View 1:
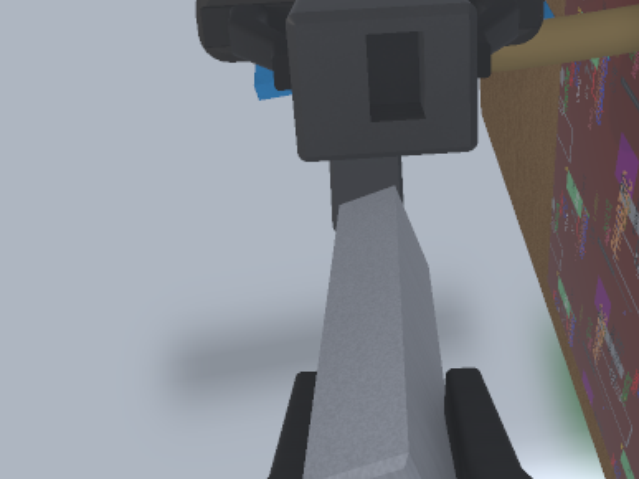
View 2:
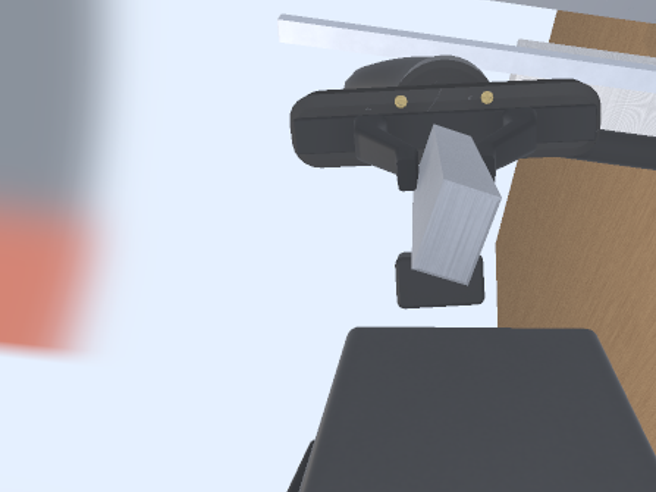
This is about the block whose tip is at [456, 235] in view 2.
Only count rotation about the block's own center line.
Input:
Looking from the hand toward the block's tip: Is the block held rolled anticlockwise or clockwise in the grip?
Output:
anticlockwise

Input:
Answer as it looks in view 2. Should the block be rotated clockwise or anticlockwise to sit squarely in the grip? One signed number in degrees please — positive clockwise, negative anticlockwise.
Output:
-22

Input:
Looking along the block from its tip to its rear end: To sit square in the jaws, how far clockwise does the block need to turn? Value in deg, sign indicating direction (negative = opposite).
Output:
-22

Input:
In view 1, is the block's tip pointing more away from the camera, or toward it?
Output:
away

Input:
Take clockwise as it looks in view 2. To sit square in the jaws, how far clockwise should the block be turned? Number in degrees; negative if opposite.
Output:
-22

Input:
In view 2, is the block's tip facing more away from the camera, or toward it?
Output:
toward
